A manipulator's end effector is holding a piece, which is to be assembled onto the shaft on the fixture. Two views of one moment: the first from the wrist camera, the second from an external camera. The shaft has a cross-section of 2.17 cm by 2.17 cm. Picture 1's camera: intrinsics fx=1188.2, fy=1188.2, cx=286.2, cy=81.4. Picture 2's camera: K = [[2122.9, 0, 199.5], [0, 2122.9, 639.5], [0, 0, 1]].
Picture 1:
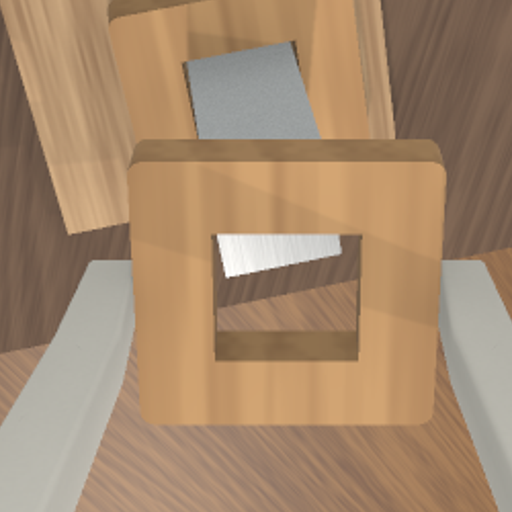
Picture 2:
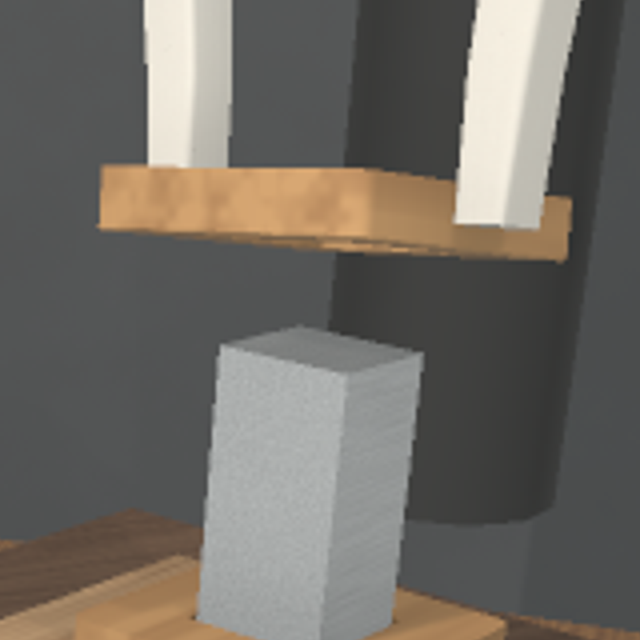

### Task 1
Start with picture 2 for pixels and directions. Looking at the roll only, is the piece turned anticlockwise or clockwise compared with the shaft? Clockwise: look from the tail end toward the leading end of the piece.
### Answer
Clockwise

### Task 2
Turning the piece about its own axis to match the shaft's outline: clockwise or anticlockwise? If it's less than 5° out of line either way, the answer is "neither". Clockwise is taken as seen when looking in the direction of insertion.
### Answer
Anticlockwise

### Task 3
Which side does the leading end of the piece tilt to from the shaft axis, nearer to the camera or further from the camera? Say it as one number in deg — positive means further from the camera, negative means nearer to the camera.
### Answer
-12

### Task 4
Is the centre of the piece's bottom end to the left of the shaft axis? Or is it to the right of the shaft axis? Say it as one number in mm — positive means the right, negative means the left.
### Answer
0
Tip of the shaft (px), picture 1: [275, 219]
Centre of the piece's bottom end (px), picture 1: [286, 271]
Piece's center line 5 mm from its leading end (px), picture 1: [286, 287]
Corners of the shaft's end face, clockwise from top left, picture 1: [205, 182], [327, 158], [341, 253], [226, 277]
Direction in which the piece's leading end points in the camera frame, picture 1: [0.00, -0.38, 0.93]
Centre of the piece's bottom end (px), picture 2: [333, 245]
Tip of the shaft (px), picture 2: [322, 349]
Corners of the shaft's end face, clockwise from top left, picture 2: [219, 345], [299, 326], [423, 353], [347, 375]
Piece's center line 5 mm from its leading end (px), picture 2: [336, 210]
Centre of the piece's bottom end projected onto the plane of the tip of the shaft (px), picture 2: [323, 348]
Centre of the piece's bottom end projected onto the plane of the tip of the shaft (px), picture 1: [274, 217]

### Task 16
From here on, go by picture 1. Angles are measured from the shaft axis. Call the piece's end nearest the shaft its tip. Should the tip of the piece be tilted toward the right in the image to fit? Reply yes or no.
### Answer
no

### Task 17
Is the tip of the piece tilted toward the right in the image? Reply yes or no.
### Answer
yes
